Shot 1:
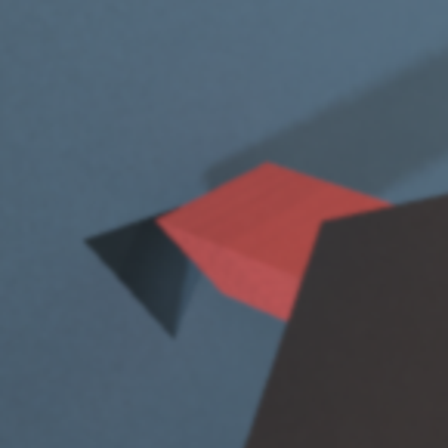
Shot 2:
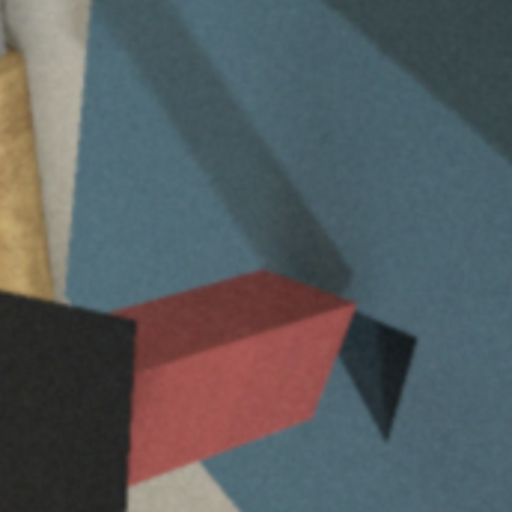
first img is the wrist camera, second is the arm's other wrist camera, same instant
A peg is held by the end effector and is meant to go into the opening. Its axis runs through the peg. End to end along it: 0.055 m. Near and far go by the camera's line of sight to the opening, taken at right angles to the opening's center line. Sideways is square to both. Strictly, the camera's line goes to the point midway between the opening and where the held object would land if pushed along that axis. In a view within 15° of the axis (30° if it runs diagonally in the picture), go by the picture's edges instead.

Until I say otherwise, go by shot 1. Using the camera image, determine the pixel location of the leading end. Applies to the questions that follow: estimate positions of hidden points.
(213, 223)
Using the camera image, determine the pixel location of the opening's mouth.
(166, 254)
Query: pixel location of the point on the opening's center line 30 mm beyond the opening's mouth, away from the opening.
(266, 324)
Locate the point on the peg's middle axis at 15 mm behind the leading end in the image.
(294, 254)
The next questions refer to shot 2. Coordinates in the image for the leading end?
(313, 328)
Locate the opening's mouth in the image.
(366, 356)
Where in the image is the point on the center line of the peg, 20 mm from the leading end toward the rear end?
(157, 378)
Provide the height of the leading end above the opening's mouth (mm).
2.5 mm
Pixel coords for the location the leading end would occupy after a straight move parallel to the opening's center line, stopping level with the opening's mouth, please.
(330, 315)
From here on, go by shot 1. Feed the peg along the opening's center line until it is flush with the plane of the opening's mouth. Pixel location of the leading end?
(206, 218)
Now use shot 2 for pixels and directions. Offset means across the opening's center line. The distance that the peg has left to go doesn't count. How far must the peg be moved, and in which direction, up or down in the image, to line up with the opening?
5.4 mm down
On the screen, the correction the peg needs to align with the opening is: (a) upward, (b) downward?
(b) downward
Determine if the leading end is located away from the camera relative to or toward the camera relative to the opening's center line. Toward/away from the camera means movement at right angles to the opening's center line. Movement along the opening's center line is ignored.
Away
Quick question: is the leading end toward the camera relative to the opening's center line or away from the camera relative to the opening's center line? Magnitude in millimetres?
Away, 1.9 mm
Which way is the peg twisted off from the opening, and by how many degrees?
Counterclockwise, 3°
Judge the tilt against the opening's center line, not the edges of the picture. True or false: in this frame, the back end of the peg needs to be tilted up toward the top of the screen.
False
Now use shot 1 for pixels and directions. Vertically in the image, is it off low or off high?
High
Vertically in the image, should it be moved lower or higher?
Lower
